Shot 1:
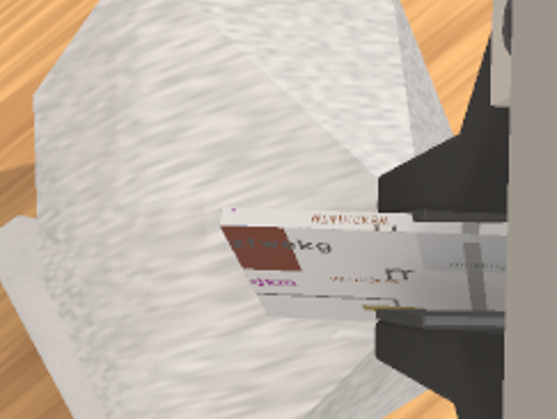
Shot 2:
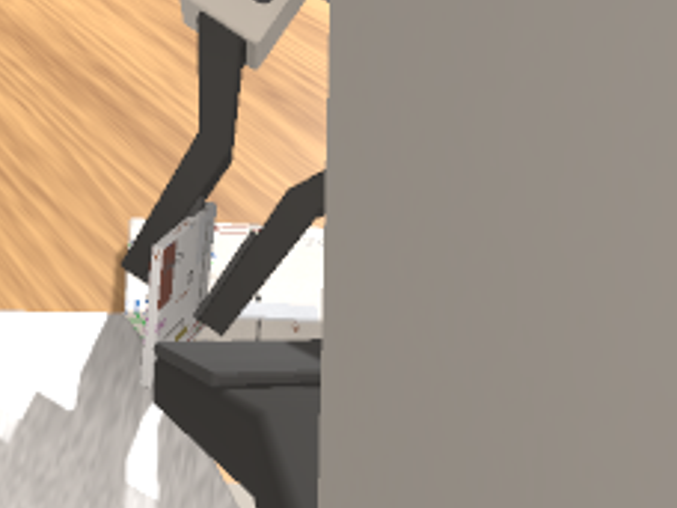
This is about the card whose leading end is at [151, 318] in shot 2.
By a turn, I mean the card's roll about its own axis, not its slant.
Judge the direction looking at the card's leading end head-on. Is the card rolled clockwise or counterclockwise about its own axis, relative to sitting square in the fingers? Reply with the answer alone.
counterclockwise

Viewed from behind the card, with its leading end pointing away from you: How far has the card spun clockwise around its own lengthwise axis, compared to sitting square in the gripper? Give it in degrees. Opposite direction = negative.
26

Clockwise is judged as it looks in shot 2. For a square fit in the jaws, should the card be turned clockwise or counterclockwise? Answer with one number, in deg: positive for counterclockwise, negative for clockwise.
-26

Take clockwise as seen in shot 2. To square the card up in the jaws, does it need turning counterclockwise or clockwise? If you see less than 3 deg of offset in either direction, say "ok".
clockwise
